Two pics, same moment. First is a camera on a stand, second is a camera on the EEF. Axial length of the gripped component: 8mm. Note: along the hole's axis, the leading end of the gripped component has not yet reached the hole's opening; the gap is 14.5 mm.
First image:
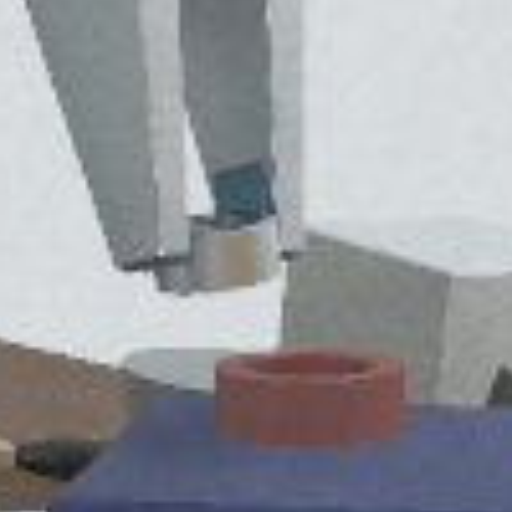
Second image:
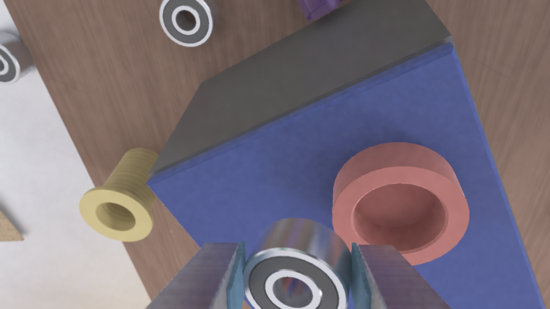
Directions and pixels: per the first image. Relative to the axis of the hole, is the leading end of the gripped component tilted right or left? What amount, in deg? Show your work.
Leading end at [219, 280]
10 mm back along its center line: [209, 211]
If it were straight, that would be at [218, 210]
The difference has a component of 9.9 px left
At about 7.11 px/mm, that's 9.9 / 7.11 = 1.4 mm
Its tail end leans asin(1.4 / 10) = 8° that way, so its leading end points right
So: Right, 8 degrees
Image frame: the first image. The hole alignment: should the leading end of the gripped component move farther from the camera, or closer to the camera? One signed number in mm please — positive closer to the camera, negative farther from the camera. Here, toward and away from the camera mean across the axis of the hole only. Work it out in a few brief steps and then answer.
The first image: leading end at [219, 280], hole at [309, 364]
The second image: leading end at [302, 258], hole at [398, 220]
Let g be the gap along the axis, d the offset away from the first image's camera, and s the offset to the right in the first image
s ≈ -12.9 mm
In the first image it looks 11.8 mm out along the axis: 0.98 g + 0.18 d = 11.8
In the second image it looks -17.6 mm across the axis (right is positive): 0.92 d + 0.39 s = -17.6
Solving: g = 14.6 mm, d = -13.7 mm
So: -13.7
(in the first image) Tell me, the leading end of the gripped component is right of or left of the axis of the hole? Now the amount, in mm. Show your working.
Leading end at [219, 280], hole at [309, 364]
Gap along the axis ≈ 14.5 mm
Pushed straight in, it lands at [219, 381]
Its miss has a component of 89.9 px left
Scale that way ≈ 6.99 px/mm
Offset = 89.9 / 6.99 = 12.9 mm
So: Left, 12.9 mm
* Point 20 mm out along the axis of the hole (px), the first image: [309, 227]
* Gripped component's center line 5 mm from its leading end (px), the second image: [296, 278]
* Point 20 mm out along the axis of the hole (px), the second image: [412, 302]
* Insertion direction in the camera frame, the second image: [0.15, -0.52, 0.84]
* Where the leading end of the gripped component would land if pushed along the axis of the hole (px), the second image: [309, 207]
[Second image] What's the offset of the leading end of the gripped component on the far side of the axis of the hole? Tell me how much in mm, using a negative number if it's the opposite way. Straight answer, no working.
-3.6
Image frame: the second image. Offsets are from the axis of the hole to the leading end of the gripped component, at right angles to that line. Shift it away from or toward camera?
Away
